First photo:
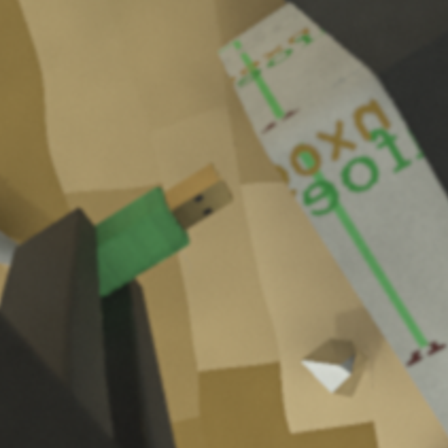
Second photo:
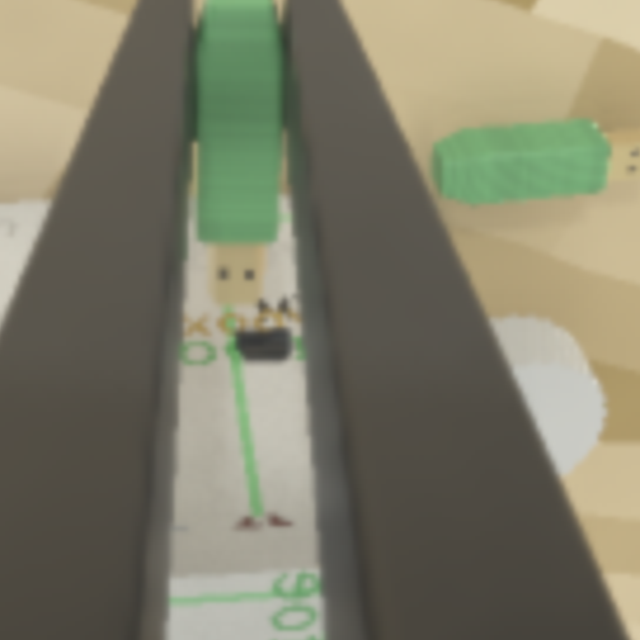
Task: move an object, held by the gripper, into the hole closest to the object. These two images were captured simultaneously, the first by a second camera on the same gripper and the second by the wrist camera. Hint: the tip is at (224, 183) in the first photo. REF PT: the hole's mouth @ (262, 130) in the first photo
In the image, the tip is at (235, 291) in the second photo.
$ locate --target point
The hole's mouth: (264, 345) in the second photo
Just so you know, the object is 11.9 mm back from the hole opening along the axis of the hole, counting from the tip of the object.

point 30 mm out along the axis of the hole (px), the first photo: (138, 209)
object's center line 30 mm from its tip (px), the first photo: (103, 257)
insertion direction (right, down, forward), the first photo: [0.82, -0.51, -0.27]
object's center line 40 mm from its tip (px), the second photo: (239, 31)
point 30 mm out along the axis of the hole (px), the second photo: (268, 172)
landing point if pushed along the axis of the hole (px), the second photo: (235, 355)
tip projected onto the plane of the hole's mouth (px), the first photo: (275, 151)

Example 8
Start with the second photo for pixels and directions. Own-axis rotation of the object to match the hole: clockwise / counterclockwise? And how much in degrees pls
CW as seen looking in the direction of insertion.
Unclear from this view: probably between 20° clockwise and 11° counterclockwise. I'd look again from closer, or from another side.

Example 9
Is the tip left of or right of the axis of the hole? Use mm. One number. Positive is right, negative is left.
-4.3

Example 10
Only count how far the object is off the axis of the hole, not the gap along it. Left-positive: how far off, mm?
4.3 mm

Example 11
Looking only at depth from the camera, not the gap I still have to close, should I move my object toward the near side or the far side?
Toward the far side.

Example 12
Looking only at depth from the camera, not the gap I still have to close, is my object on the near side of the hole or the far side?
It's on the near side.

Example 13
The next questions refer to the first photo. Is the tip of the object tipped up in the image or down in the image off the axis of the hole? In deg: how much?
0°

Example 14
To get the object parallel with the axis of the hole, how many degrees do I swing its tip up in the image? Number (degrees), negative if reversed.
0
